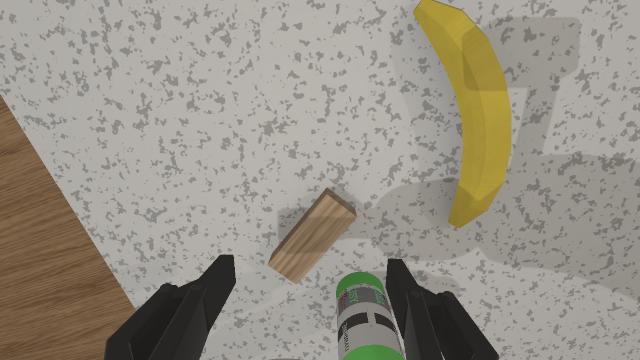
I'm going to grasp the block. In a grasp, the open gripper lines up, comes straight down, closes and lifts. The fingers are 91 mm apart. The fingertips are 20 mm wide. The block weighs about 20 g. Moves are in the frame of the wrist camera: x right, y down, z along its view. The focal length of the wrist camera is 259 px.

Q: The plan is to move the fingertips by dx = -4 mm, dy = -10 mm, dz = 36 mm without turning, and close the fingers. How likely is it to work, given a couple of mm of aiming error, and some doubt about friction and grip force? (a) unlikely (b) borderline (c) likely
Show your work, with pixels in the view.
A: Open fingertips: [245, 239] and [368, 242]
Their height above the table: 14 mm
Way in: clear.
The fingers overlap it by 3 mm from their tips.
Width at the pads: 36 mm
Once gripped, the pads press on it head-on.
Weight: about 20 g
Center of mass: [311, 236], 1 mm horizontally from the middle of where it's gripped
The pads can hold that.
Answer: c

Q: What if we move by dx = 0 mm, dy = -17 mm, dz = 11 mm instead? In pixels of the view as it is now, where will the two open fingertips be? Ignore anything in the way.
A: [240, 237] and [382, 240]

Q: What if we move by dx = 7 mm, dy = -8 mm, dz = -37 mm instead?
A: [224, 279] and [424, 284]

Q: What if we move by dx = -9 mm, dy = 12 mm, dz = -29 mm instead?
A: [196, 314] and [382, 320]

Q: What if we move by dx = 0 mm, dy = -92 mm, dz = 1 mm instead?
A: [235, 116] and [386, 118]

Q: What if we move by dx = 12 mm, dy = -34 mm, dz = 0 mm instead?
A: [254, 213] and [406, 216]

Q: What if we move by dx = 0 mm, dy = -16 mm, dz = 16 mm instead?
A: [242, 236] and [380, 239]
